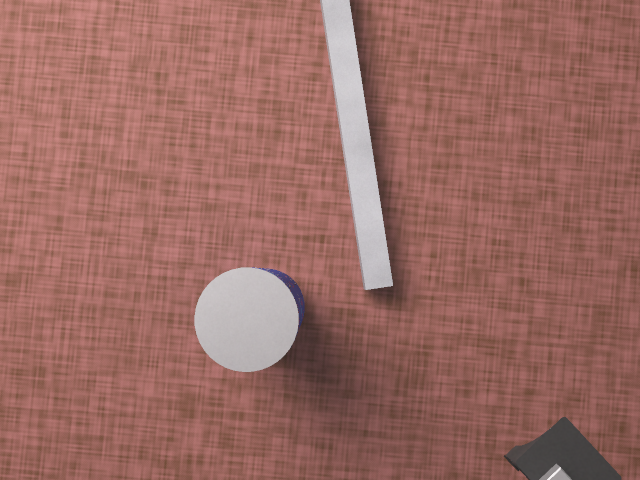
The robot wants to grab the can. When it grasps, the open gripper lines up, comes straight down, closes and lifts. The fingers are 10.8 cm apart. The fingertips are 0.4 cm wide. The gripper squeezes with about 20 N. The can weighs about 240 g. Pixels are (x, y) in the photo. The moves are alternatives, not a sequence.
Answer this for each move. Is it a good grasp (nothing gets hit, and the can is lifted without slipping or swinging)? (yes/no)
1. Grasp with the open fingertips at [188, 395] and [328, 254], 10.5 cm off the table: yes
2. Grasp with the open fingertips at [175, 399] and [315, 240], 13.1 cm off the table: yes
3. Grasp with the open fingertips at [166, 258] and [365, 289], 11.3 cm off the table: no
